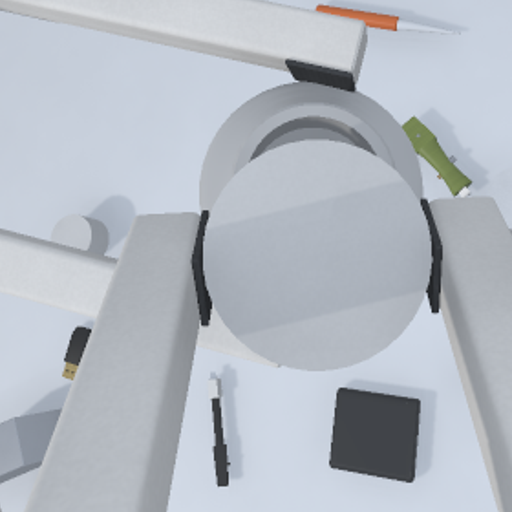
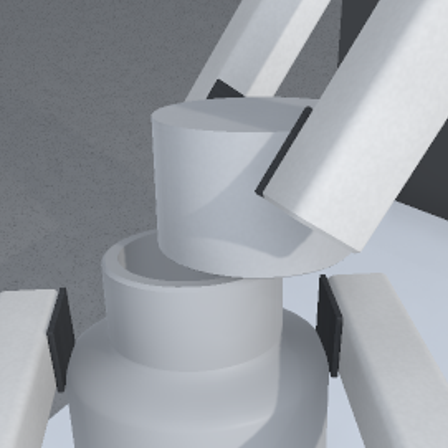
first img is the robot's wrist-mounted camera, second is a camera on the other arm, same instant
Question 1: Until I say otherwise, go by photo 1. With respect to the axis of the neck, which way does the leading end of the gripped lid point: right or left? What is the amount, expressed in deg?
1° right

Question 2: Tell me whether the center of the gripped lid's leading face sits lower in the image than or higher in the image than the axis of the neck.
Lower

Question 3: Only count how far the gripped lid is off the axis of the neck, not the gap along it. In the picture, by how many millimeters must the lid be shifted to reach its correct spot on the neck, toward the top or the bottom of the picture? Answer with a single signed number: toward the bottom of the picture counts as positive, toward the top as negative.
-13.0 mm

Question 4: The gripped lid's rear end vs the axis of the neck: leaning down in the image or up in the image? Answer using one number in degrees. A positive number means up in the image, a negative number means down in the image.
-1

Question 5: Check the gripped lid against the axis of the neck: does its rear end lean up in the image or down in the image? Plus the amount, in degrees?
1° down

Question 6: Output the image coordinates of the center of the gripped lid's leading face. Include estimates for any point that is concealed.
x=316, y=248

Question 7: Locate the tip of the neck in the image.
x=314, y=184

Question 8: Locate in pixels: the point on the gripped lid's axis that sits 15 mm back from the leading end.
x=317, y=251

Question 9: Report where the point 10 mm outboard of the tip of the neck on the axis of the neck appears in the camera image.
x=315, y=181

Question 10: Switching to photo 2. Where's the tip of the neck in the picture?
x=192, y=251

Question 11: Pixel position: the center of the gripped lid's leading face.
x=255, y=239

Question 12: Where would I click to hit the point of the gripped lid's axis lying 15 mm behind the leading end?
x=255, y=164

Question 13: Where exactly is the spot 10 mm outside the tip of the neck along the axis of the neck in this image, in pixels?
x=189, y=201

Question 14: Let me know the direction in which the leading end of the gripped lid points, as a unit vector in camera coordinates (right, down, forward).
[0.02, 0.93, 0.37]

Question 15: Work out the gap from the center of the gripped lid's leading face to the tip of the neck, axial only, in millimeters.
0.6

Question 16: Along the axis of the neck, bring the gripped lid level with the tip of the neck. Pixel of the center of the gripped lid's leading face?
x=255, y=242

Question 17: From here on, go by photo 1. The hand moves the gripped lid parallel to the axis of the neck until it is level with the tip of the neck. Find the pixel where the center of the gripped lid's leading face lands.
x=316, y=248

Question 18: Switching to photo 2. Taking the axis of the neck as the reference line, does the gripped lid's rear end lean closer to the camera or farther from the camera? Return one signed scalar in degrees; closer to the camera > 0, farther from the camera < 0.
1
